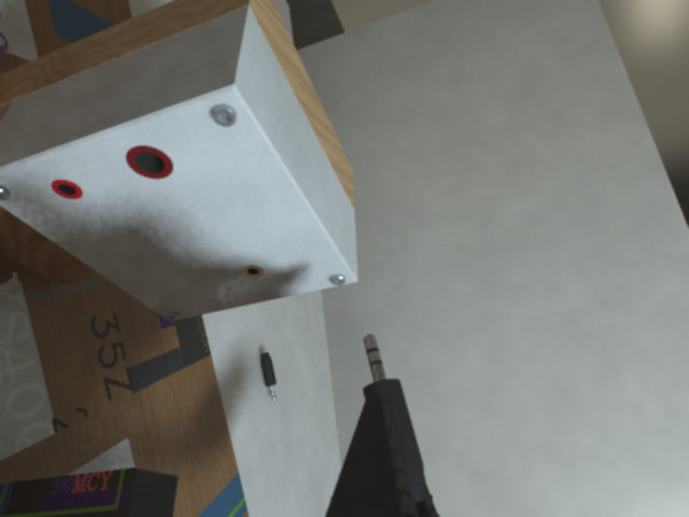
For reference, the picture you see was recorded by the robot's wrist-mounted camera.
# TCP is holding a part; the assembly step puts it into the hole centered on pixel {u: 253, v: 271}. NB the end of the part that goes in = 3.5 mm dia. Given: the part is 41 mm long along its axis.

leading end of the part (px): (368, 335)
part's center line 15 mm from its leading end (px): (382, 389)
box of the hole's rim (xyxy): [246, 268, 259, 274]
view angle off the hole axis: 57 deg
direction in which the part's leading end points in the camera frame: [-0.21, -0.83, 0.52]
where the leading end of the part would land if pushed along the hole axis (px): (363, 244)
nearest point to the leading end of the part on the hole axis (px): (243, 359)
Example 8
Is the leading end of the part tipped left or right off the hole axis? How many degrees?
left, 11 deg
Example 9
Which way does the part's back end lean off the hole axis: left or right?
right
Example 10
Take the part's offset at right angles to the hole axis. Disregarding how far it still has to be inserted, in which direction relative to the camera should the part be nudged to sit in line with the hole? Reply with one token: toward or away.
away
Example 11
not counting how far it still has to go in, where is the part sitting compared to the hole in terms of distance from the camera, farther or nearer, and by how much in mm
nearer, 16.9 mm
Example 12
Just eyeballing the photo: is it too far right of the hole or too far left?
It's too far right.
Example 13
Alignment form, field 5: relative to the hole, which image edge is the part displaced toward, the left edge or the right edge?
Right edge
